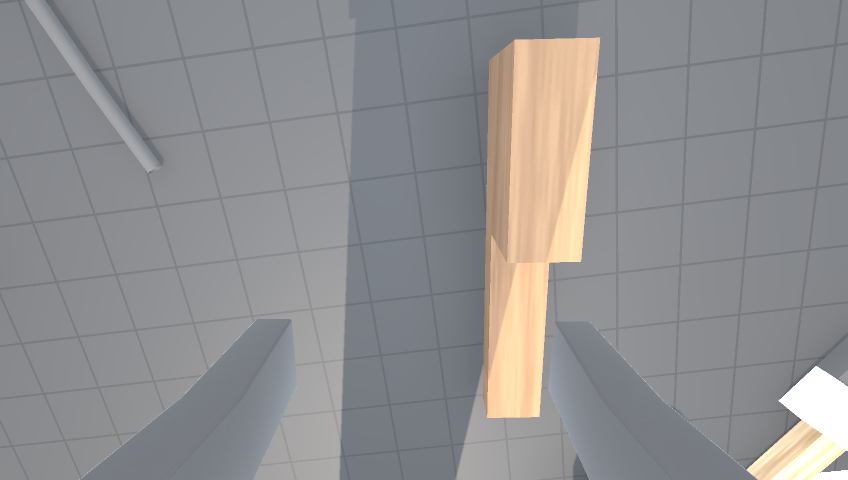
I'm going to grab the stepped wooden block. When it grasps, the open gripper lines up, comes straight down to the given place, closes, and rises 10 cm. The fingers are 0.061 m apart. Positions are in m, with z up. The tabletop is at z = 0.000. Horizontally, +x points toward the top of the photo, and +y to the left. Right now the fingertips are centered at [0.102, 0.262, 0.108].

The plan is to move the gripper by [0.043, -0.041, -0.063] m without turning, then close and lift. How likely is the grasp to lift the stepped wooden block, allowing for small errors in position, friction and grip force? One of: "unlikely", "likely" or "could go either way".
likely
